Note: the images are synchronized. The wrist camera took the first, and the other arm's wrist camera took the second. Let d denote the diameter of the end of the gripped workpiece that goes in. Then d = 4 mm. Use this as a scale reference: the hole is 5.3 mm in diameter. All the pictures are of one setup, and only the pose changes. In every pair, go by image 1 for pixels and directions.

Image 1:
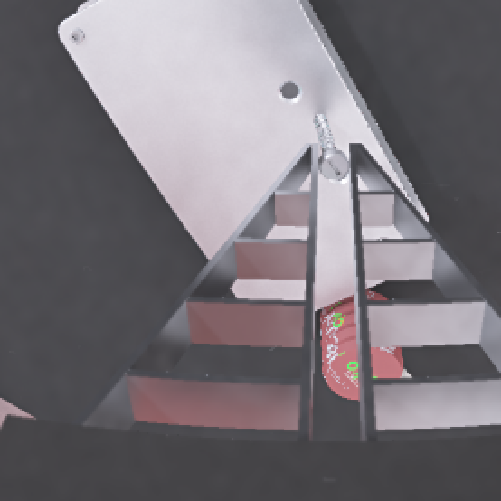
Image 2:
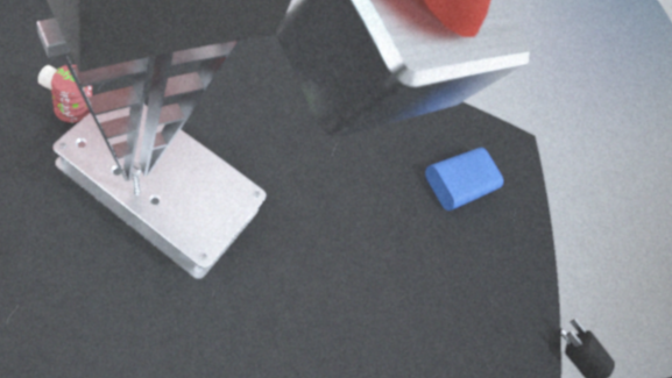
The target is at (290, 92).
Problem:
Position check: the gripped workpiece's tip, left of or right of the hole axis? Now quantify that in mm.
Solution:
right, 8.4 mm

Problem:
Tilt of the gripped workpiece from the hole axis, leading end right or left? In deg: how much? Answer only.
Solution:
left, 6 deg

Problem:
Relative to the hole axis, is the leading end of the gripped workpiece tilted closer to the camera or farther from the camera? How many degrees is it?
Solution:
0 deg

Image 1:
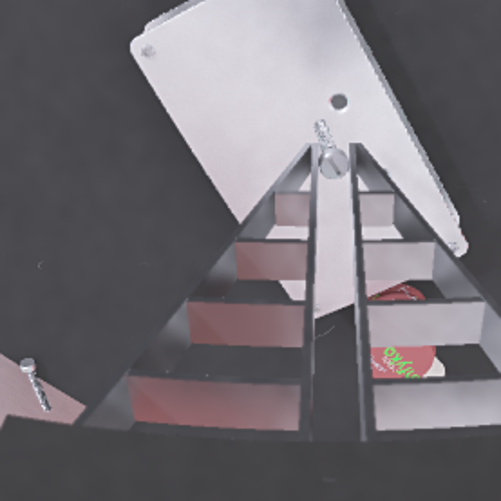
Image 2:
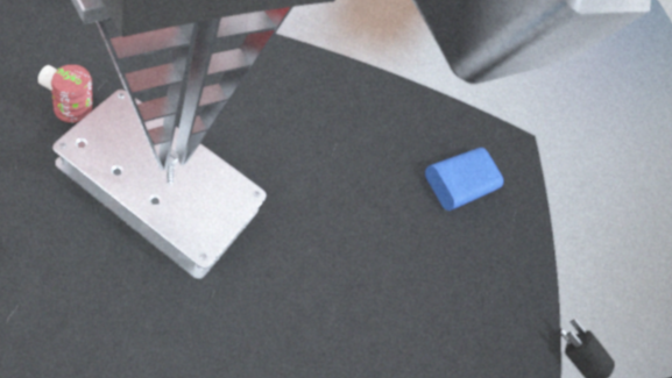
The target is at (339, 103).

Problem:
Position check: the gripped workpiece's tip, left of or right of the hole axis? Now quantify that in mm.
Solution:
left, 5.7 mm

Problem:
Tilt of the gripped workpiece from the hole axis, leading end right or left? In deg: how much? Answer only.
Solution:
left, 8 deg

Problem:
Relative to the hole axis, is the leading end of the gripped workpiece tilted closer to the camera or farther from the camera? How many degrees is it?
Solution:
farther, 3 deg

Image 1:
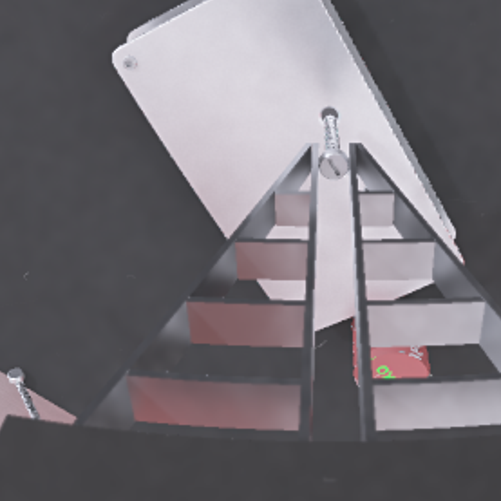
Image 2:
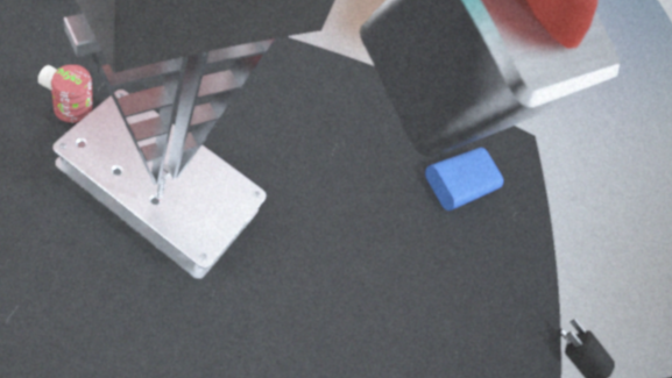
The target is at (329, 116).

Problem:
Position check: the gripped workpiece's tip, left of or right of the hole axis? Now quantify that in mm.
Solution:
right, 0.2 mm

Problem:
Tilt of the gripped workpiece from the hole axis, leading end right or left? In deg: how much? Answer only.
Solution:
left, 2 deg

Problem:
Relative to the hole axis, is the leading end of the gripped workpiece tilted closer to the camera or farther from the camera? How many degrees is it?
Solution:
farther, 1 deg

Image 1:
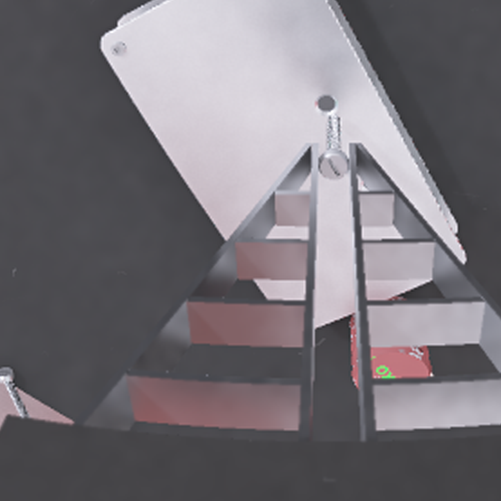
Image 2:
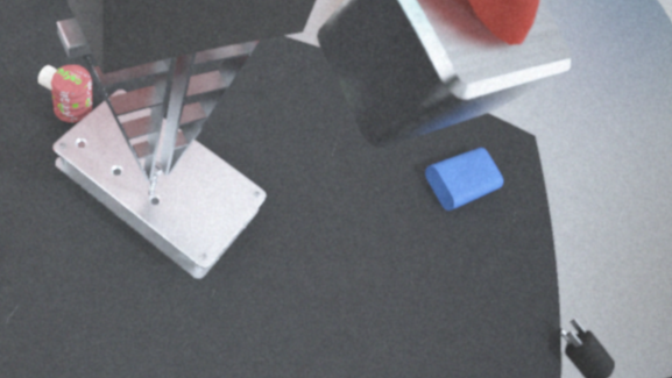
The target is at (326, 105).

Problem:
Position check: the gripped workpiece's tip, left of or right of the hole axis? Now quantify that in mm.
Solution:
right, 2.1 mm

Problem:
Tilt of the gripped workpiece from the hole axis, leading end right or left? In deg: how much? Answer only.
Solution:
0 deg

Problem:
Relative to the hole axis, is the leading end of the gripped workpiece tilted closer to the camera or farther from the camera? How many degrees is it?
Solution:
0 deg

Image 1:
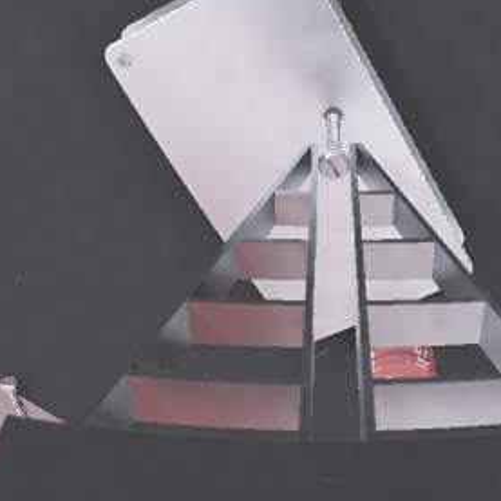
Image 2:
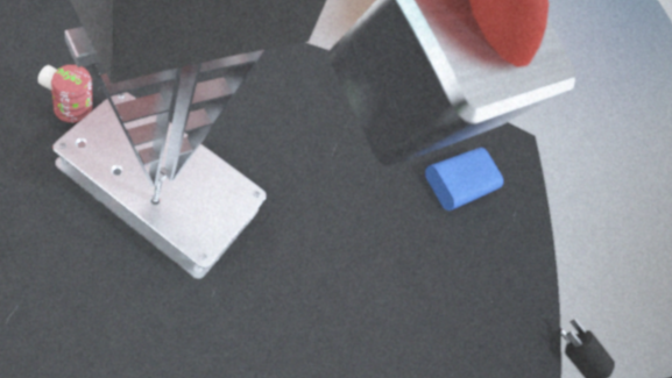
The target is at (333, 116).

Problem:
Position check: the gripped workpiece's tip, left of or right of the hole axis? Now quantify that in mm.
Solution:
0.0 mm

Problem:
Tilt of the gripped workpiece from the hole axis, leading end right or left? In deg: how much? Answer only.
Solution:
0 deg

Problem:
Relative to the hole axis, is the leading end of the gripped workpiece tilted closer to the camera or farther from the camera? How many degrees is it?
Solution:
0 deg
